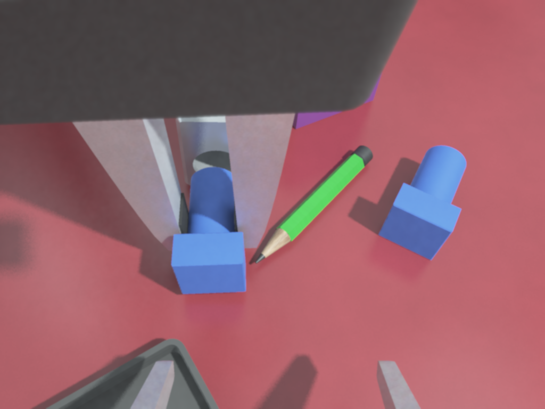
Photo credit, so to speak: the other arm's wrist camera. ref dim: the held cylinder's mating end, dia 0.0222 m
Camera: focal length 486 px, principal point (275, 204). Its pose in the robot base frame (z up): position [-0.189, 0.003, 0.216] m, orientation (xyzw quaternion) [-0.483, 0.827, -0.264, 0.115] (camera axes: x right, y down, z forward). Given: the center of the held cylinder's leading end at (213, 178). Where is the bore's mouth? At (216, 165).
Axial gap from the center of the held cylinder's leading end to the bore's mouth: 8.6 mm
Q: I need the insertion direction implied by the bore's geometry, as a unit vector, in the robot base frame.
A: [0.88, -0.47, 0.00]
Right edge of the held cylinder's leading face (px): (233, 179)
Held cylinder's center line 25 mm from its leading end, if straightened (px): (212, 222)
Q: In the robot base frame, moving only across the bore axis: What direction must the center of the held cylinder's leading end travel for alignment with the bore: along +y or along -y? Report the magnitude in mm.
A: 1.1 mm -y
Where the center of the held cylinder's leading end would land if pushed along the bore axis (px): (214, 164)
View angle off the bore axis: 52°
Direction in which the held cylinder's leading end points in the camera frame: [-0.05, -0.83, 0.55]
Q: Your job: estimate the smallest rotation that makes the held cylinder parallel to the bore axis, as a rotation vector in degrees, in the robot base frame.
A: [0, 0, 0]
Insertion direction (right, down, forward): [-0.04, -0.84, 0.55]
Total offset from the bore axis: 1.4 mm
